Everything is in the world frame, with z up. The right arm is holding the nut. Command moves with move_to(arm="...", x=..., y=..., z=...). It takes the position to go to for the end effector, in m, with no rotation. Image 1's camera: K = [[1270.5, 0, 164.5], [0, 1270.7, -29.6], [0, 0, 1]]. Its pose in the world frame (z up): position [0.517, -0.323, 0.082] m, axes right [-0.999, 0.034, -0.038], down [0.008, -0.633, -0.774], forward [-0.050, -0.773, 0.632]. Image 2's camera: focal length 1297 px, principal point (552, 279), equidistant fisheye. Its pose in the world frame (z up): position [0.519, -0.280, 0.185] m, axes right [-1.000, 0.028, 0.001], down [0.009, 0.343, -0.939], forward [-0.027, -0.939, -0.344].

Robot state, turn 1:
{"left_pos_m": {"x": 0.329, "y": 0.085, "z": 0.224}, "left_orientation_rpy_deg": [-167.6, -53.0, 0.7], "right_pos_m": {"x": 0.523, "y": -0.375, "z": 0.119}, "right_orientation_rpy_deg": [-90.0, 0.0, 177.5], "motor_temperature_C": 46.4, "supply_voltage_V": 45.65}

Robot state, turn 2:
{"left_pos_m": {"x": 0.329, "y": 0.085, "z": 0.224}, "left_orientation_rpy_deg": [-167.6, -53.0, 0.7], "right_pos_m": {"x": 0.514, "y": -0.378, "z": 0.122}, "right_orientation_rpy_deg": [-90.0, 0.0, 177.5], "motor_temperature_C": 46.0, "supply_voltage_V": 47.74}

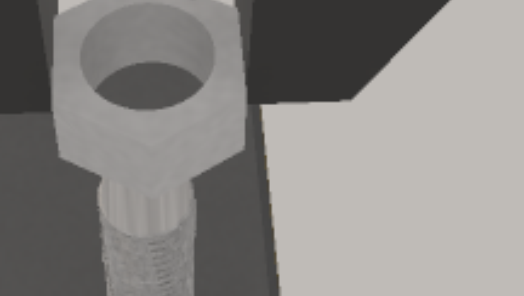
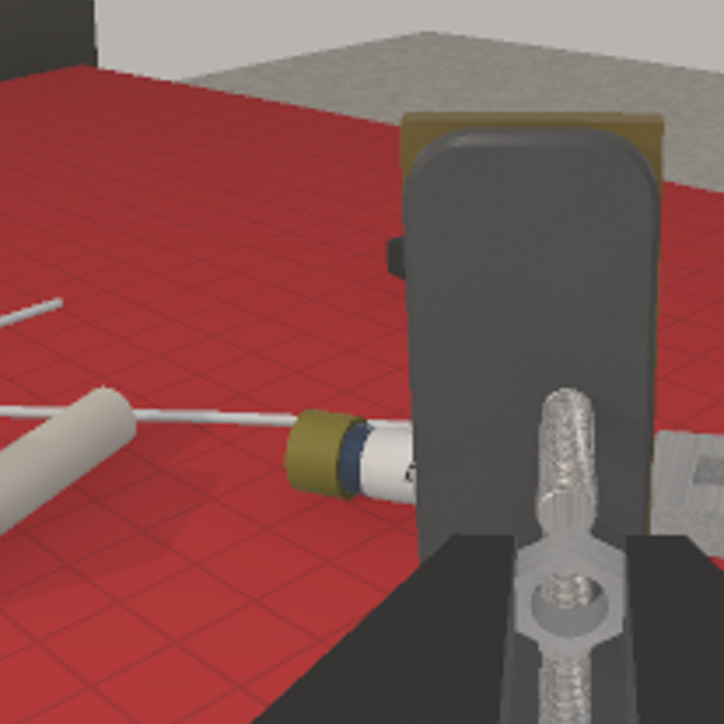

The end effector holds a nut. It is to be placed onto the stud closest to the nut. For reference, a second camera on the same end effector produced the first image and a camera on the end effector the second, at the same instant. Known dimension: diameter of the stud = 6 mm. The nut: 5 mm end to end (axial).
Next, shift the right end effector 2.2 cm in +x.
move_to(arm="right", x=0.536, y=-0.378, z=0.122)
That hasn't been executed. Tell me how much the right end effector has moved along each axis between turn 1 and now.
{"x": -0.009, "y": -0.003, "z": 0.003}
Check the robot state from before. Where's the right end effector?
{"x": 0.514, "y": -0.378, "z": 0.122}
